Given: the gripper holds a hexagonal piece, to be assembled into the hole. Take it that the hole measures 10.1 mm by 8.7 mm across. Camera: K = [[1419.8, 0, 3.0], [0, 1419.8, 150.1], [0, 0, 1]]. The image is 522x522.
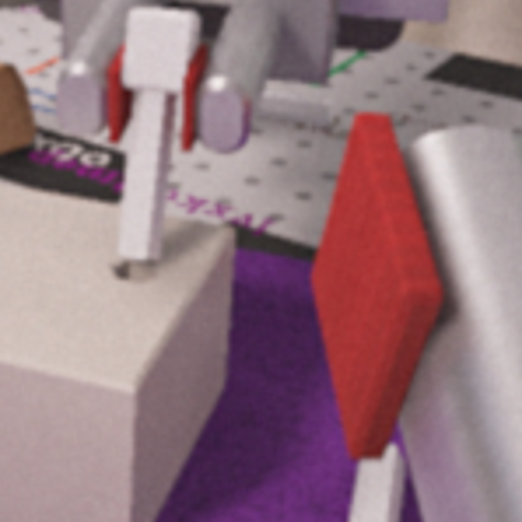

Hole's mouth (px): (135, 270)
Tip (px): (138, 255)
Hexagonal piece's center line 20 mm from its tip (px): (149, 158)
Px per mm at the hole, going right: 5.0
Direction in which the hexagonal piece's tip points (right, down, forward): [-0.10, 0.99, 0.14]
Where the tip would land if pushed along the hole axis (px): (138, 266)

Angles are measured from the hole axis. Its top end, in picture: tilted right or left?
right

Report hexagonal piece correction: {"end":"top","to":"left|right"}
{"end":"top","to":"left"}

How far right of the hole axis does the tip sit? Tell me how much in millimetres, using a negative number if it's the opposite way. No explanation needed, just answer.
0.5

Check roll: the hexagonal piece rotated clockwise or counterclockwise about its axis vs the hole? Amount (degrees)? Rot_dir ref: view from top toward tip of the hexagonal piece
Hard to tell from this view: probably between 10° clockwise and 28° counterclockwise. I'd look again from closer, or from another side.

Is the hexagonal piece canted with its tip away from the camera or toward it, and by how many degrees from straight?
Tip toward the camera, 17°

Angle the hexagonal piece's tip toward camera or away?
away
